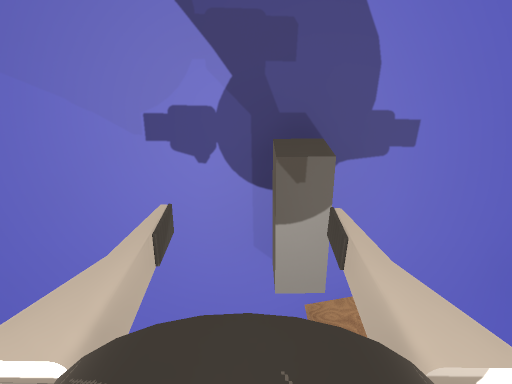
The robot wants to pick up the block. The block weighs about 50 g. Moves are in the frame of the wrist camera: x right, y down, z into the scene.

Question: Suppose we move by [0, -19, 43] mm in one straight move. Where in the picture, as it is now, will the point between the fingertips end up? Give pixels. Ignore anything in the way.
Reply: [251, 175]

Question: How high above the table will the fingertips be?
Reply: 9 mm

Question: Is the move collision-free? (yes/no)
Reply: no
